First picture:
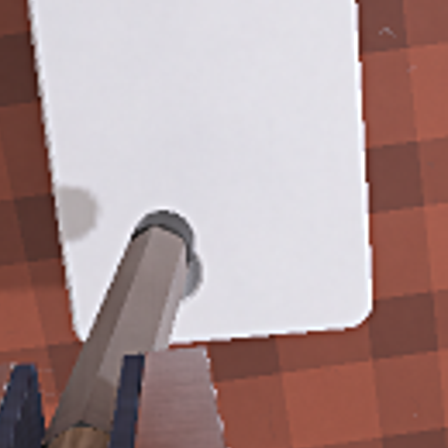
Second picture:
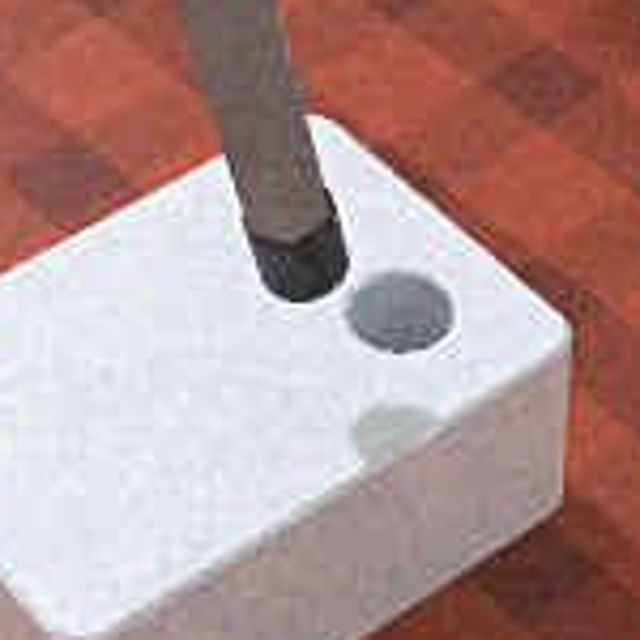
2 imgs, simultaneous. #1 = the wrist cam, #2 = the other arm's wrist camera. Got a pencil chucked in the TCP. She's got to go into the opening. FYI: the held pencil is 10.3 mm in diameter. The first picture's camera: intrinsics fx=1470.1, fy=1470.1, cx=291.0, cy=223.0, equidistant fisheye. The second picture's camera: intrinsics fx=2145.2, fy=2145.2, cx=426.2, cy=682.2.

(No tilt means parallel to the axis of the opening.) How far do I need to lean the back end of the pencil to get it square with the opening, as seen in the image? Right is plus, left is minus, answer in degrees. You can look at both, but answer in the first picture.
4.1°
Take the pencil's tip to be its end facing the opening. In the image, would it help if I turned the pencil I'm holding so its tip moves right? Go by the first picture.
No
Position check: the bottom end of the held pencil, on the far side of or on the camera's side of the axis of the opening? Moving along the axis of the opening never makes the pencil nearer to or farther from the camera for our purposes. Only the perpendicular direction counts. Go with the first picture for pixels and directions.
Camera's side
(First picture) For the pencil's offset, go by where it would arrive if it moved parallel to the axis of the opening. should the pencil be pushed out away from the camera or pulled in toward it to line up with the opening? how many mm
pushed out away from the camera, 12 mm
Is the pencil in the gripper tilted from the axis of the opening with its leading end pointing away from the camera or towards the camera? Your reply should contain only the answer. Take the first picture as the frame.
Away
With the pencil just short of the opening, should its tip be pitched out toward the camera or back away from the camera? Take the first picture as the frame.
Out toward the camera
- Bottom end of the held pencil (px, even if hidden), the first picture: [164, 239]
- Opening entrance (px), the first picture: [163, 272]
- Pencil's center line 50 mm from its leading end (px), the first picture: [132, 331]
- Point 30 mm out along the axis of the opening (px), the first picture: [159, 354]
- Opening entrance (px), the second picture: [401, 310]
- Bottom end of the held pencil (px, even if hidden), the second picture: [305, 270]
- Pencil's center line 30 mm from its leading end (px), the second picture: [252, 89]
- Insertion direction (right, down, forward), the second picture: [0.02, 0.57, 0.82]
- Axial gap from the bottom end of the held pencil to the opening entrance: 13 mm
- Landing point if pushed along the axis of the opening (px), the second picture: [312, 350]
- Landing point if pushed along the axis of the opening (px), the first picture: [165, 208]
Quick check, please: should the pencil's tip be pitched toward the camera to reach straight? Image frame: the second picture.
Yes
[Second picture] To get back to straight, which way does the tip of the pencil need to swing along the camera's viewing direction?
Toward the camera
